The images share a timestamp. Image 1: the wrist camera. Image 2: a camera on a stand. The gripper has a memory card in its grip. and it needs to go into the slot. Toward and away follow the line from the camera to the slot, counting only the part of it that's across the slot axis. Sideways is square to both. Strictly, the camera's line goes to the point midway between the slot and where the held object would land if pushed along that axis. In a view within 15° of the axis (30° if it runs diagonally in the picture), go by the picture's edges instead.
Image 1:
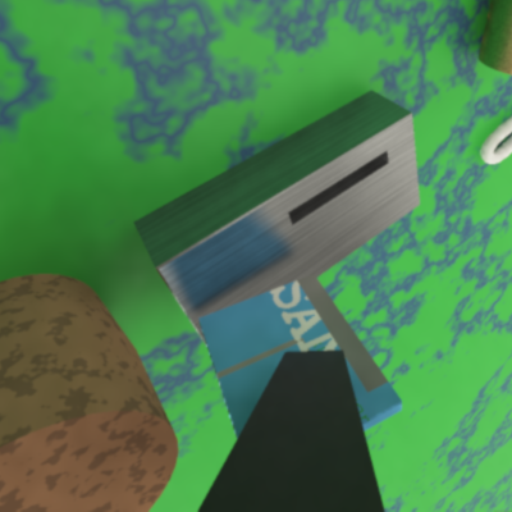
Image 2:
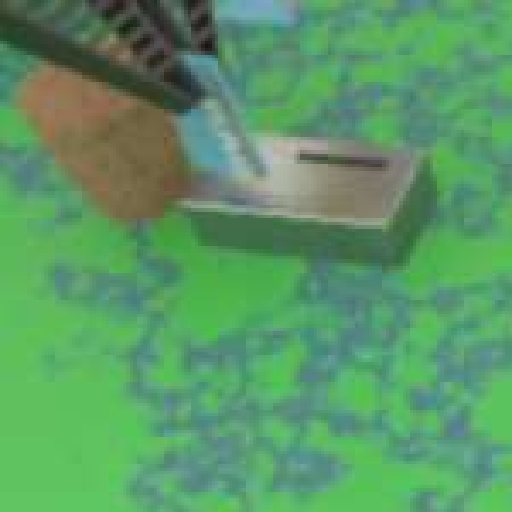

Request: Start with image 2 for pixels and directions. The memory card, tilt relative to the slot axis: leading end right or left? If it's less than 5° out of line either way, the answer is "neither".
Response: neither
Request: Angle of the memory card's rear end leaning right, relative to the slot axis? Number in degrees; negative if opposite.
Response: -1
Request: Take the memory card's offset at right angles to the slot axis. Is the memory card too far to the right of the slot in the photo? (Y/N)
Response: N
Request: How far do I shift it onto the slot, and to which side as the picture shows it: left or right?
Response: 26.7 mm to the right
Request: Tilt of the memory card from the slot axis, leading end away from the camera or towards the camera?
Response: Towards
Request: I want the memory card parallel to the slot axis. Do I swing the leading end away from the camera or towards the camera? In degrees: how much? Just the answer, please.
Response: Away, 9°
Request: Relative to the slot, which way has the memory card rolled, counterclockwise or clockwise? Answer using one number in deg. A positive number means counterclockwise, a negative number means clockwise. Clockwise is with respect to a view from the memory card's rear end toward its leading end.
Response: -13
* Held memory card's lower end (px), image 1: (259, 298)
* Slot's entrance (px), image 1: (341, 186)
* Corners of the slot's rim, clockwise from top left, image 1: (288, 212), (387, 150), (388, 163), (292, 225)
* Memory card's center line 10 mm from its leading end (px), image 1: (277, 334)
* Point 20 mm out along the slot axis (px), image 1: (406, 242)
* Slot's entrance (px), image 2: (341, 160)
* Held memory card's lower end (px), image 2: (234, 172)
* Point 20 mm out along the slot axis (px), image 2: (314, 94)
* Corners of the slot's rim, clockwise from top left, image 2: (299, 151), (389, 160), (384, 170), (294, 161)
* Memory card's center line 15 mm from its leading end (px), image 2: (208, 118)
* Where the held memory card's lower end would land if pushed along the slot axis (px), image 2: (238, 181)
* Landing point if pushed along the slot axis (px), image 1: (252, 288)
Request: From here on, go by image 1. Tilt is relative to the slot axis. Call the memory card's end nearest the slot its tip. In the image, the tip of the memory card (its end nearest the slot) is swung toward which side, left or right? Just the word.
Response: right
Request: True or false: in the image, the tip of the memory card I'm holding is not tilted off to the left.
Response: True
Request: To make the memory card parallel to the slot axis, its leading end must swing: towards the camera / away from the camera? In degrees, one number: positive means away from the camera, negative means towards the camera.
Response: -8
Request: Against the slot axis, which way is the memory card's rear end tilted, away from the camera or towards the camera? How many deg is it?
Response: Towards, 8°
